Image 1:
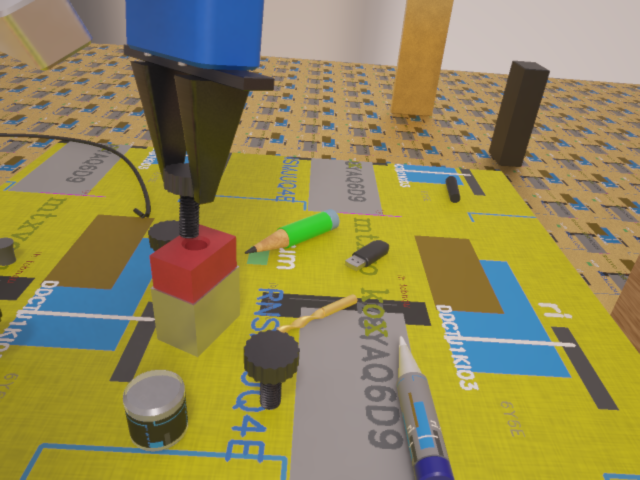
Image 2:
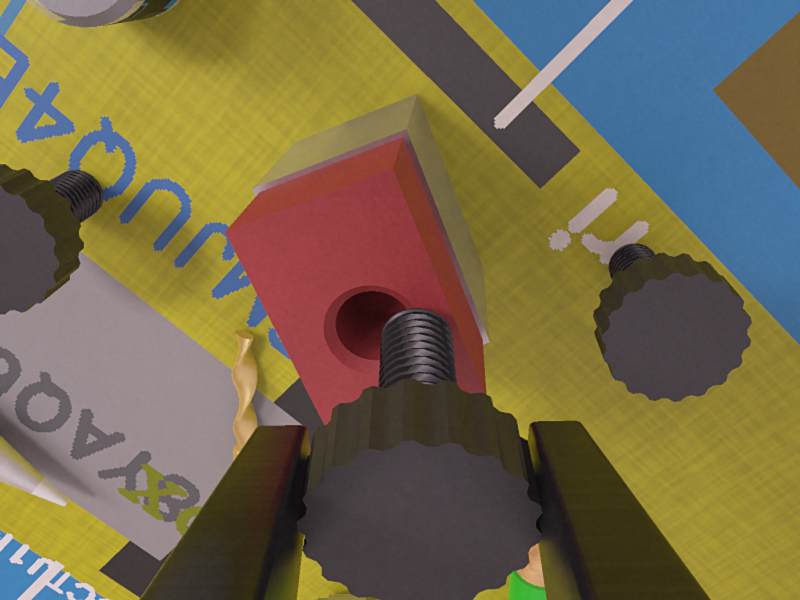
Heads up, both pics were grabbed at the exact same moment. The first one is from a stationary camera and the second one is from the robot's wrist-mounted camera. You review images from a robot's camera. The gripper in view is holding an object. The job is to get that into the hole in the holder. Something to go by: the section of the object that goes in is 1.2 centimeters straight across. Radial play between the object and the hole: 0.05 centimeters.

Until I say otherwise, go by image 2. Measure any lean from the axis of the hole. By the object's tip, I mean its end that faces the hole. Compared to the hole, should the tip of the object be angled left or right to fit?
Right.
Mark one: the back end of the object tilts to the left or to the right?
right
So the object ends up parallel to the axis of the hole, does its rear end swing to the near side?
yes
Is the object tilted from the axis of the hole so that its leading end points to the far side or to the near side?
near side
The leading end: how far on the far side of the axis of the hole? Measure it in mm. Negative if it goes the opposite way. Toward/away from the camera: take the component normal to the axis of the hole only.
-1.4
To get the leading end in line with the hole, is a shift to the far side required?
yes
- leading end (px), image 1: [188, 234]
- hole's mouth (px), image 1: [196, 242]
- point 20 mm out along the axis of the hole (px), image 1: [193, 213]
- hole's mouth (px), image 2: [372, 331]
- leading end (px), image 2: [416, 336]
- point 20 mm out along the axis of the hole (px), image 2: [358, 394]
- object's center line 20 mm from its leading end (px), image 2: [418, 417]
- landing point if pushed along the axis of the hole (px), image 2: [417, 330]
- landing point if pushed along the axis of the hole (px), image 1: [189, 237]
